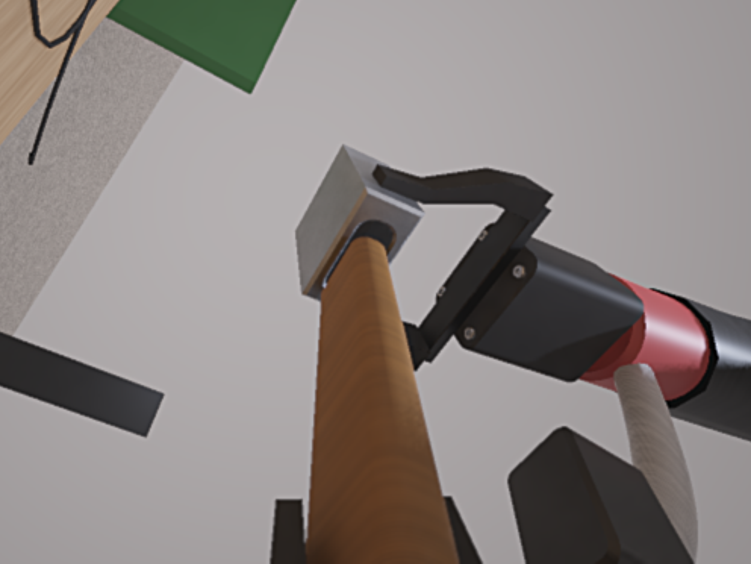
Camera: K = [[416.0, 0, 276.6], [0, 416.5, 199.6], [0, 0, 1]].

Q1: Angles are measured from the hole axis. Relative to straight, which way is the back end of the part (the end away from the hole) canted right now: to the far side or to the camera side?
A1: Camera side
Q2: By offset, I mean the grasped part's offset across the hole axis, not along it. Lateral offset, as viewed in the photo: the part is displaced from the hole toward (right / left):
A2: Left
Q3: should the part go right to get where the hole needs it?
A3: yes
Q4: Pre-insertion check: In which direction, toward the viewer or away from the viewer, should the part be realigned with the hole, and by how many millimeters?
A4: Toward the viewer, 3.8 mm
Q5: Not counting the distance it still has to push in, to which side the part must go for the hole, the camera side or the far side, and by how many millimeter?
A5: To the camera side, 3.8 mm.
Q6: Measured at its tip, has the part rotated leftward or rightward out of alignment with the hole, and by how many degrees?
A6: Rightward, 6°
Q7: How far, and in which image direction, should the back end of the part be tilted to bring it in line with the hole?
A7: 6° to the right
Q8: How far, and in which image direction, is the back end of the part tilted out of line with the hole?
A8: 6° to the left
